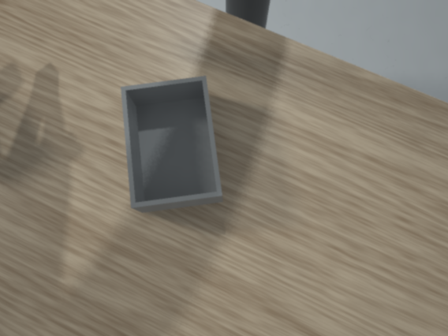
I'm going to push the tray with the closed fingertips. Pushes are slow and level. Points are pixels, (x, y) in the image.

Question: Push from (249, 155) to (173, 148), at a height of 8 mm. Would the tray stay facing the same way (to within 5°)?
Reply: Yes
